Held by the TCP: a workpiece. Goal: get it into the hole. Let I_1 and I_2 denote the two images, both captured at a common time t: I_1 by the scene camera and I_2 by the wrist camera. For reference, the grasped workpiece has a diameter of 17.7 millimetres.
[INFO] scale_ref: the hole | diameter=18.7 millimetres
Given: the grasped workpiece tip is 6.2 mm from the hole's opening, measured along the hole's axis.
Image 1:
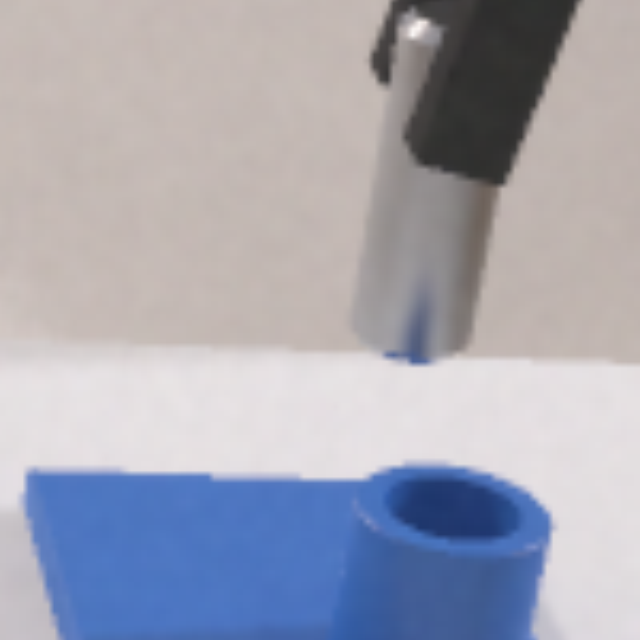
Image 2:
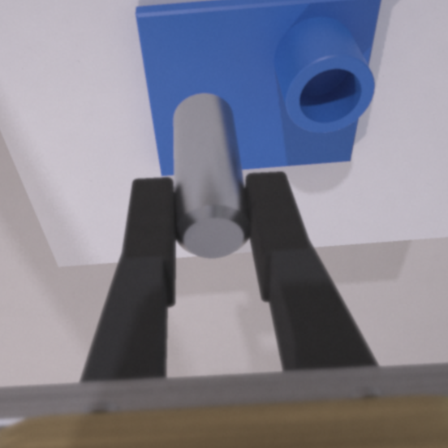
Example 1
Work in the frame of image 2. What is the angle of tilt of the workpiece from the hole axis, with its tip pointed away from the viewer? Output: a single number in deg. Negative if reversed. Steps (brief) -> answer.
If it were straight, the workpiece would be seen about 34° from end-on
It's seen about 34° from end-on
Its rear end leans 34 - 34 = 0°
Final answer: 0
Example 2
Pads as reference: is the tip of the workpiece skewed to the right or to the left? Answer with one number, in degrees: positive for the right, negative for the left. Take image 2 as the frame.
0
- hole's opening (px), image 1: [453, 508]
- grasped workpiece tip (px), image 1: [407, 342]
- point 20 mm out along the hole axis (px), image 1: [478, 374]
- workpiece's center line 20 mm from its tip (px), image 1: [430, 213]
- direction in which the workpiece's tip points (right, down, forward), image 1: [-0.08, 0.85, 0.53]
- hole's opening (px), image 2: [330, 96]
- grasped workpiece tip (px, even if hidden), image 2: [203, 116]
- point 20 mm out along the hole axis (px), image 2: [346, 136]
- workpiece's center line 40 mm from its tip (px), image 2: [211, 211]
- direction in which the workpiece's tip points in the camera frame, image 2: [-0.05, -0.72, 0.69]
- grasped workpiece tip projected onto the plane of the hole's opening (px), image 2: [202, 104]
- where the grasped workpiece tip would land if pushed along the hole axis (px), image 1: [400, 381]
